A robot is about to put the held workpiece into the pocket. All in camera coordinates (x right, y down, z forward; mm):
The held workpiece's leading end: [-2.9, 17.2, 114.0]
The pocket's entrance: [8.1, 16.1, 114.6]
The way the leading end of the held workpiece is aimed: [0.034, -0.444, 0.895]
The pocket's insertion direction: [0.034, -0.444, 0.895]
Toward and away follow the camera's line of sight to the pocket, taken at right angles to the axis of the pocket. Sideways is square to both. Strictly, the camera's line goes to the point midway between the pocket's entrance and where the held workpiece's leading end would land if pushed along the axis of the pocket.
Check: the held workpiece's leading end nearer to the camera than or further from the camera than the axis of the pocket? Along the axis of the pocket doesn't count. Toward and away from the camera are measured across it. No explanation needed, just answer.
further
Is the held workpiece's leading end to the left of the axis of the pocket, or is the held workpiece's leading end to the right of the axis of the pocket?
left
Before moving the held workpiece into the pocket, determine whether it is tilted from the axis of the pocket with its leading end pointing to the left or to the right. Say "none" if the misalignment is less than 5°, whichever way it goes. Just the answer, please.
none
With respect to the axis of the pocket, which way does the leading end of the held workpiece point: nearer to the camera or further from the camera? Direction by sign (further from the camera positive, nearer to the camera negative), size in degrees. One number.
0
